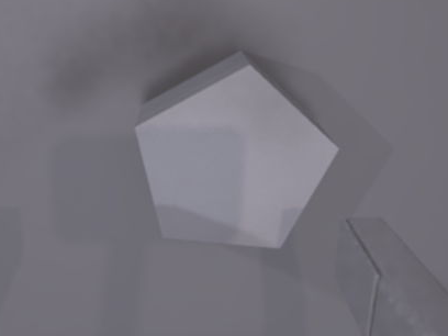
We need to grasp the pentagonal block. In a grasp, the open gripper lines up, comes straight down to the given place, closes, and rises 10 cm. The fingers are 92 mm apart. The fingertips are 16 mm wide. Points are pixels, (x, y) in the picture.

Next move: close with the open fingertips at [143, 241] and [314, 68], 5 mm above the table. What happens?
It's held firmly, and lifts cleanly.
